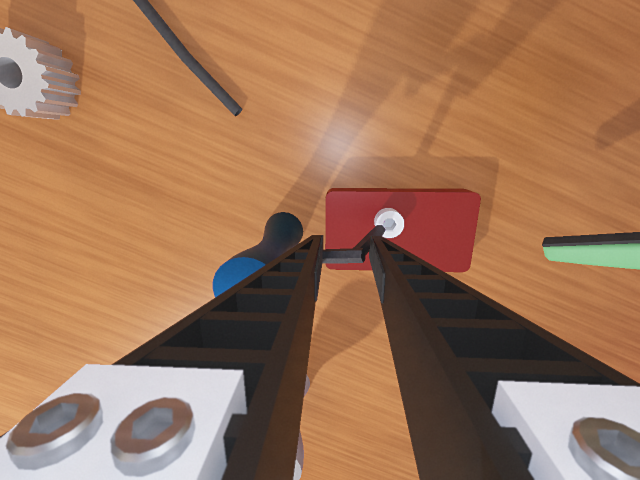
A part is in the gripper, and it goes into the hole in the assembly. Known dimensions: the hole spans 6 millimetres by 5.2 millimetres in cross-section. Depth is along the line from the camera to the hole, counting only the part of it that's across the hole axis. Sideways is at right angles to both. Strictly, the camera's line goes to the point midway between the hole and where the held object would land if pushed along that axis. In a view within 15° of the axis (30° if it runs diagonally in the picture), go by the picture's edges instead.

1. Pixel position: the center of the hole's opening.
(390, 224)
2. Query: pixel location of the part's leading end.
(380, 229)
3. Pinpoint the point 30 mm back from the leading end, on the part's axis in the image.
(360, 250)
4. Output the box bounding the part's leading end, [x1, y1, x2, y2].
[374, 224, 385, 234]
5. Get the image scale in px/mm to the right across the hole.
2.3
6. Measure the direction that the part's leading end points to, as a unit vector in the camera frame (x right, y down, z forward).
[0.40, -0.28, 0.87]
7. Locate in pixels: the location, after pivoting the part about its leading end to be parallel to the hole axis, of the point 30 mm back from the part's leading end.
(391, 252)
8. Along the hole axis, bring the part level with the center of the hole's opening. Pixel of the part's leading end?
(379, 228)
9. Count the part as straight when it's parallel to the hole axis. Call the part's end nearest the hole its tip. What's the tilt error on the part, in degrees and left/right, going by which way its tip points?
17.5° right
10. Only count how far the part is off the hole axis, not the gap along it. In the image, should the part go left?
No
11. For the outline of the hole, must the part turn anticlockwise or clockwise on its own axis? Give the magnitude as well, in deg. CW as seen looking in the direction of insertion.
Clockwise, 9.9 degrees
